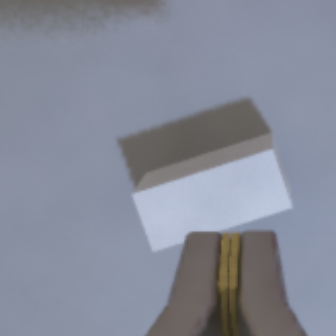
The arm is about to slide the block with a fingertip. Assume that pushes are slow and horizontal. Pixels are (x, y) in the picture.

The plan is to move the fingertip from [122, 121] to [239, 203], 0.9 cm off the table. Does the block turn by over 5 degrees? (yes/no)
yes
